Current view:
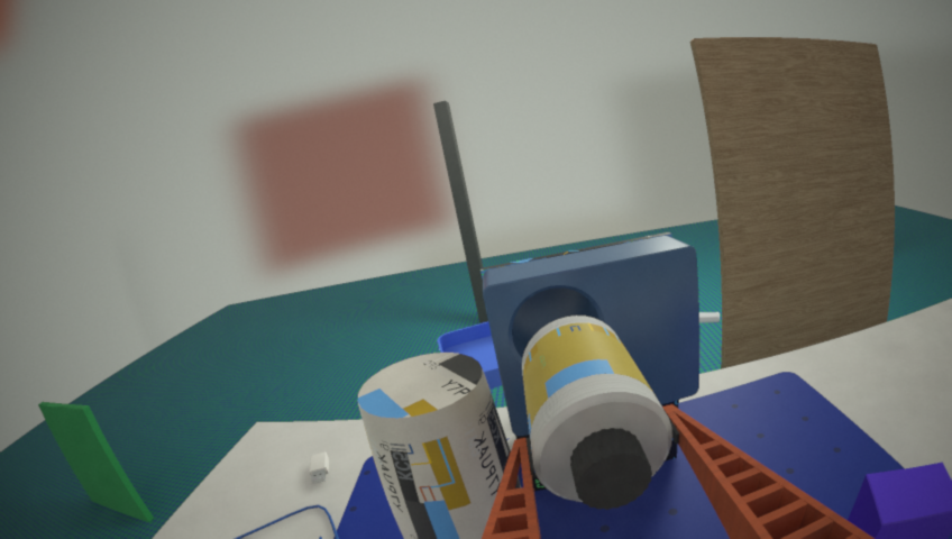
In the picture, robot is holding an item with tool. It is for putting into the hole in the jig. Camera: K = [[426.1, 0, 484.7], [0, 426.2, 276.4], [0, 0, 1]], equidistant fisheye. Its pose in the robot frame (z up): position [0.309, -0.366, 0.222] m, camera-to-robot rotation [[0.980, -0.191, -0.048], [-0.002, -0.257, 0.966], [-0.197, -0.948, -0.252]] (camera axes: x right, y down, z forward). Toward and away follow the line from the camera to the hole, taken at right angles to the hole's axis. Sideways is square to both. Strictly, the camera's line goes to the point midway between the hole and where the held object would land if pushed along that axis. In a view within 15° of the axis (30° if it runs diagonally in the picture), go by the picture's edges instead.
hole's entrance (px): (557, 332)
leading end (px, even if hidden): (572, 361)
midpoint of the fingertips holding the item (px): (596, 428)
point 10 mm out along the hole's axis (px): (560, 340)
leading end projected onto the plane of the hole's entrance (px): (559, 331)
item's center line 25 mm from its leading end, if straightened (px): (585, 391)
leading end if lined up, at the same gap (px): (570, 363)
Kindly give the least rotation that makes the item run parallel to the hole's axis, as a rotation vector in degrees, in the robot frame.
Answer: [-1, 0, 2]
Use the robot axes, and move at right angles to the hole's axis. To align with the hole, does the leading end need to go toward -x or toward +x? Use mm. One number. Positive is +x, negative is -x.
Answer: -1.2
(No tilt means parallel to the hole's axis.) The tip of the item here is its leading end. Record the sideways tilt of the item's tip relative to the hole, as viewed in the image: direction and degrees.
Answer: Right, 2°
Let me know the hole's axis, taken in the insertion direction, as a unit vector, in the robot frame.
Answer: [0.00, 1.00, 0.00]
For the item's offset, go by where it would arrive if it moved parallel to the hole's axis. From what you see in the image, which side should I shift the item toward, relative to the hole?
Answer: The left
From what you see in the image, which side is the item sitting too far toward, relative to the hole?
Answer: The right
